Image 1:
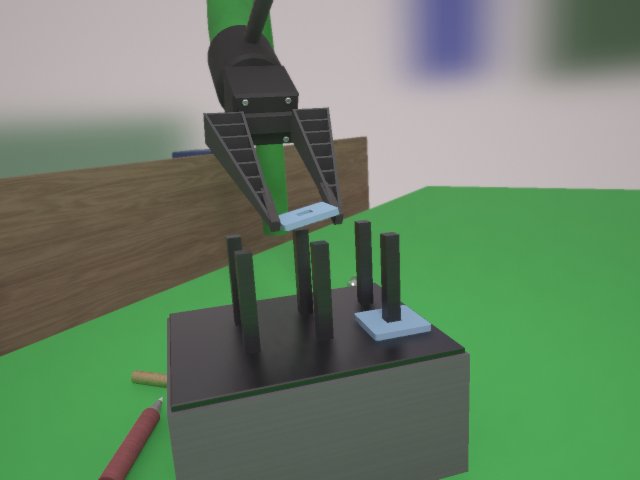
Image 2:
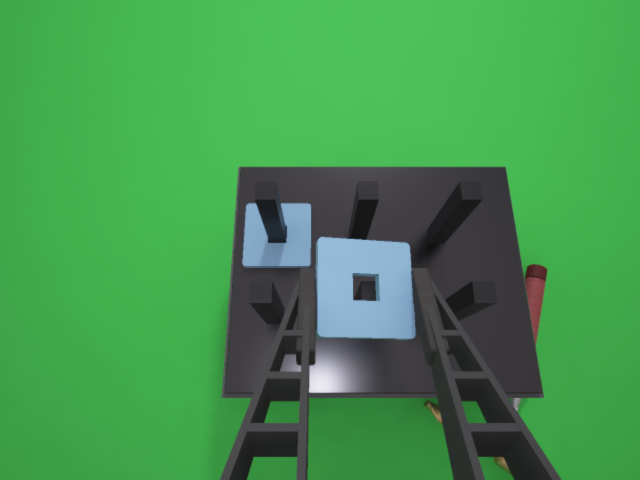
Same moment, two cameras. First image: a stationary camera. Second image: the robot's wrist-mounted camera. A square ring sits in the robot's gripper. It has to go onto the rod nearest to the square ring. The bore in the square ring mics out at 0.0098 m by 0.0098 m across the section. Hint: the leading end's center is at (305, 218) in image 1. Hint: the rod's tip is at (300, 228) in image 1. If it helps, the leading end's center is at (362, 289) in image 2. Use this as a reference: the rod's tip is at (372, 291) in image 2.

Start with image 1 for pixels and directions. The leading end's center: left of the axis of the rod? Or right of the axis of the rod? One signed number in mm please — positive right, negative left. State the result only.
4

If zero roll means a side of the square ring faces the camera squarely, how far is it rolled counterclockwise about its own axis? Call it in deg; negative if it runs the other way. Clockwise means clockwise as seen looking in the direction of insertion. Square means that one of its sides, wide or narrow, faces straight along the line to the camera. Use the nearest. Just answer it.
12

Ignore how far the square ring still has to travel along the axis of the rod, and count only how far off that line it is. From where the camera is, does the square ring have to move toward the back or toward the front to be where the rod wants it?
front

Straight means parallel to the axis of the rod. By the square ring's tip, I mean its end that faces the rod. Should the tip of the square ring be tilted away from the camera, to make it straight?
No

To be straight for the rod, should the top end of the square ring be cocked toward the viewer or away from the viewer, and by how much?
Away from the viewer, 2°
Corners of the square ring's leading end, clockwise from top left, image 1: (274, 223), (323, 207), (340, 214), (285, 232)
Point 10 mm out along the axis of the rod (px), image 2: (375, 285)
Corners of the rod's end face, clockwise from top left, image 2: (361, 280), (383, 280), (384, 302), (361, 302)
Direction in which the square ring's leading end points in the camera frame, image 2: [-0.20, 0.30, 0.93]
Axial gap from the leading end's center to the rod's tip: 6 mm
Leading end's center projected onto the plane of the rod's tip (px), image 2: (361, 292)
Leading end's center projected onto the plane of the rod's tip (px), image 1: (306, 227)
